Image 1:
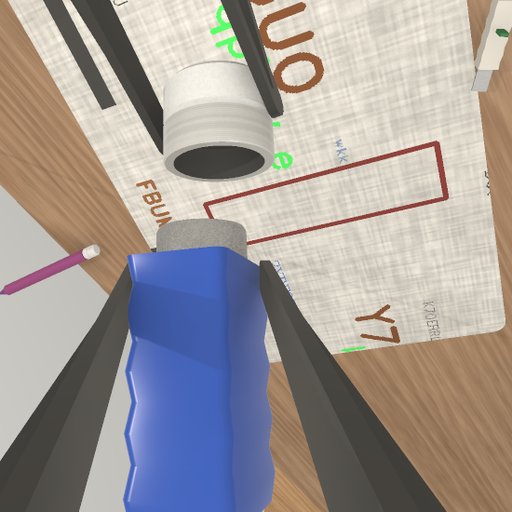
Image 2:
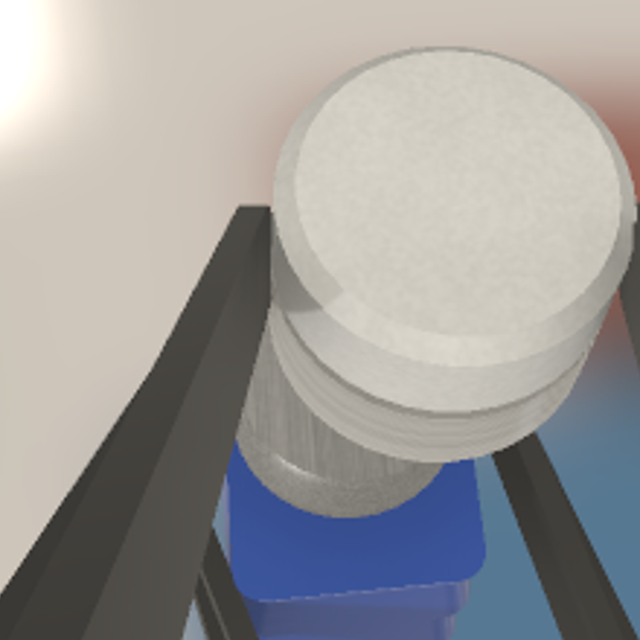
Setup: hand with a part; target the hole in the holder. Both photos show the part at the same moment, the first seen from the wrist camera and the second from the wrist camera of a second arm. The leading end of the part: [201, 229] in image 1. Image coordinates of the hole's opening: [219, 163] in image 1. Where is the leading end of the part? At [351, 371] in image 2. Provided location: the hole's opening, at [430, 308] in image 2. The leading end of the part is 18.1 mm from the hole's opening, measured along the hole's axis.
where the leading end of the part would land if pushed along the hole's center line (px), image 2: [363, 296]
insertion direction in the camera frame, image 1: [-0.02, -0.97, 0.24]
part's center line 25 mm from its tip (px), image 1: [203, 319]
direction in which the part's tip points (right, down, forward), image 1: [-0.02, -0.97, 0.24]
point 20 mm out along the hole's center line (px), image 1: [220, 232]
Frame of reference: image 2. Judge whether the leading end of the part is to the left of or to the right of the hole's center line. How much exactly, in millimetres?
6.6 mm left
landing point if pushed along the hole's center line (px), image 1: [200, 169]
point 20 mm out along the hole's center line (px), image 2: [411, 388]
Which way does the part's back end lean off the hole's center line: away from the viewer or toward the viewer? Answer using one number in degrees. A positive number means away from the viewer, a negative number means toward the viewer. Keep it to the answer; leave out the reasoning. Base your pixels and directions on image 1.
0
